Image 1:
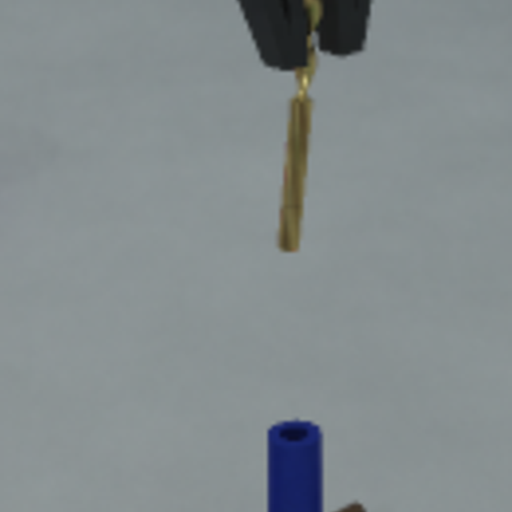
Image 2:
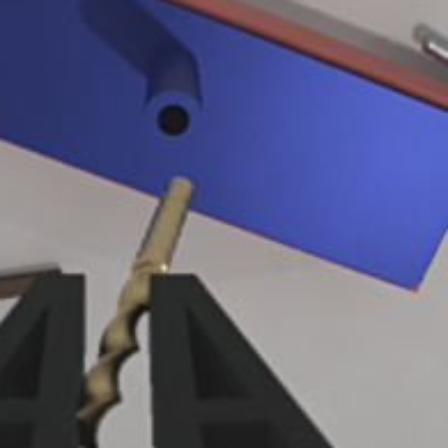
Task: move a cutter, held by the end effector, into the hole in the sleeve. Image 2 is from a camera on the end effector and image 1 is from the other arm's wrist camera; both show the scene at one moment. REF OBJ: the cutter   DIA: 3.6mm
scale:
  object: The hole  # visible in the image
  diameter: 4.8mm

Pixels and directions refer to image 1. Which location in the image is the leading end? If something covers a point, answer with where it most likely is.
[288, 249]
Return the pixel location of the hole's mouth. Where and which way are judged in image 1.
[294, 433]
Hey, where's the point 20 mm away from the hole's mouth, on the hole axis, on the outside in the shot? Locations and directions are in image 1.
[293, 323]
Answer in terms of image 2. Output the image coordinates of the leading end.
[179, 190]
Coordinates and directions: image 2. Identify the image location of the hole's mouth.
[173, 120]
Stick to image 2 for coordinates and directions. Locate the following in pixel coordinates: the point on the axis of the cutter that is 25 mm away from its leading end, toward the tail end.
[148, 273]
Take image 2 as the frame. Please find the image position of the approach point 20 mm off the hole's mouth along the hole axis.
[173, 158]
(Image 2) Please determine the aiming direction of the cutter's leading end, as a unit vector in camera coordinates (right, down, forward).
[0.18, -0.27, 0.95]
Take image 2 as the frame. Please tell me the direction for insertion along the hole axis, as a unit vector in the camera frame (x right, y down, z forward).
[0.05, -0.26, 0.97]
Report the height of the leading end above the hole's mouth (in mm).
33.3
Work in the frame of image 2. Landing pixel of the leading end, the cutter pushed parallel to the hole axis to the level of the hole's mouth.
[178, 120]
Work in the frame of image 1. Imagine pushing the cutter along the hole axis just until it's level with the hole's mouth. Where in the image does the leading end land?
[290, 434]
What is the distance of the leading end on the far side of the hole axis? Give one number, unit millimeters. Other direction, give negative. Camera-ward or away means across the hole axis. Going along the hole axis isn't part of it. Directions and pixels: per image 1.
-0.3
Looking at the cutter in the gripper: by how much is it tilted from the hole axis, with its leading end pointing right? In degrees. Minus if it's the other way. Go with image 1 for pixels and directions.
-6
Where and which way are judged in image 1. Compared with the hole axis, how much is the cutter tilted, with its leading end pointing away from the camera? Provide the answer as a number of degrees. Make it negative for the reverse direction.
-5
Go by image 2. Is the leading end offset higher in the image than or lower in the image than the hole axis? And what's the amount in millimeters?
0.1 mm lower
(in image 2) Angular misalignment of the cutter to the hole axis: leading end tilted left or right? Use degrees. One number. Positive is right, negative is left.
7
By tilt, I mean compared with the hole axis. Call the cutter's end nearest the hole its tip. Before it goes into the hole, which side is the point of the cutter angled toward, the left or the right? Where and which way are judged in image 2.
It's angled toward the right.
